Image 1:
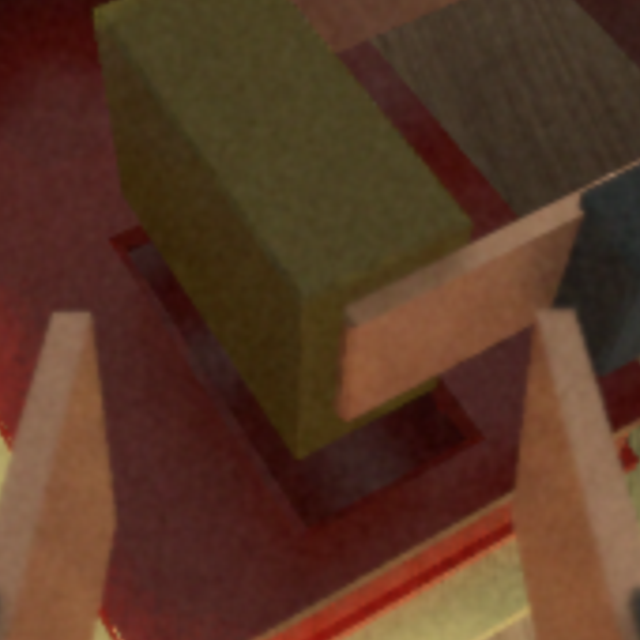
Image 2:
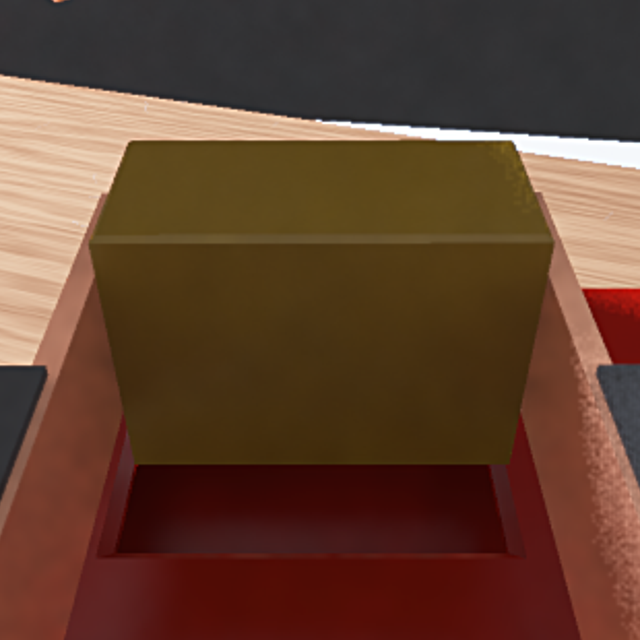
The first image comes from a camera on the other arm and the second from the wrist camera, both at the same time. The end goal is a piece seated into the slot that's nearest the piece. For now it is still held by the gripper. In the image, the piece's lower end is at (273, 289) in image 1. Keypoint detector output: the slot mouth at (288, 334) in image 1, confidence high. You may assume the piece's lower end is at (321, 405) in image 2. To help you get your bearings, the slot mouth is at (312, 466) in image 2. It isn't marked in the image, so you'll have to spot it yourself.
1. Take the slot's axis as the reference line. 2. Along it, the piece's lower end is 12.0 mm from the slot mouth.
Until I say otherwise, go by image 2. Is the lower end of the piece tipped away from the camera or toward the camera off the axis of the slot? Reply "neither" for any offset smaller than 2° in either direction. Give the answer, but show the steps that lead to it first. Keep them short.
If it were straight, the piece would be seen about 43° from end-on
It's seen about 42° from end-on
Its upper end leans 43 - 42 = 1° toward the camera, so its lower end points away from the camera
=> neither
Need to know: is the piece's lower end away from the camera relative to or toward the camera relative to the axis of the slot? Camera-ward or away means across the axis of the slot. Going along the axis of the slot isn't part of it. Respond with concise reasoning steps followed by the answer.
Image 2: lower end at (321, 405), slot at (312, 466)
Image 1: lower end at (273, 289), slot at (288, 334)
Let g be the gap along the axis, d the offset away from image 2's camera, and s the offset to the right in image 2
s ≈ 1.5 mm
In image 2 it looks 8.9 mm out along the axis: 0.62 g + 0.78 d - 0.01 s = 8.9
In image 1 it looks 6.6 mm out along the axis: 0.53 g - 0.44 d + 0.73 s = 6.6
Solving: g = 12.0 mm, d = 1.9 mm
=> Away
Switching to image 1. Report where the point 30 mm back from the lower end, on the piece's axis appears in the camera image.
(273, 159)
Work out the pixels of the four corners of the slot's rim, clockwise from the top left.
(124, 242), (274, 173), (467, 434), (306, 523)
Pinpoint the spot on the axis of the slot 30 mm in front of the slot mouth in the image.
(289, 218)
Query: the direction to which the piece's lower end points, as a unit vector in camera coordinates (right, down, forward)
[-0.02, 0.50, 0.86]
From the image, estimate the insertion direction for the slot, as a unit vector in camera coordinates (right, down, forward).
[-0.02, 0.50, 0.86]
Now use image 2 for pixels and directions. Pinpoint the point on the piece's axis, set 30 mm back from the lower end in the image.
(321, 247)
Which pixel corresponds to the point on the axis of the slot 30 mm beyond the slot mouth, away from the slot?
(310, 325)
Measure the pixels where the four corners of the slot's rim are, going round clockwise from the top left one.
(146, 399), (478, 400), (510, 546), (112, 546)
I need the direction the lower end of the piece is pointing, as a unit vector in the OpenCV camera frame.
[0.00, 0.81, 0.58]
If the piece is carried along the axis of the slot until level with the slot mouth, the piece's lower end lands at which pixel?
(321, 457)
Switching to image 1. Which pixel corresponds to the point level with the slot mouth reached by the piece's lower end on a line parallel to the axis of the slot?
(273, 332)
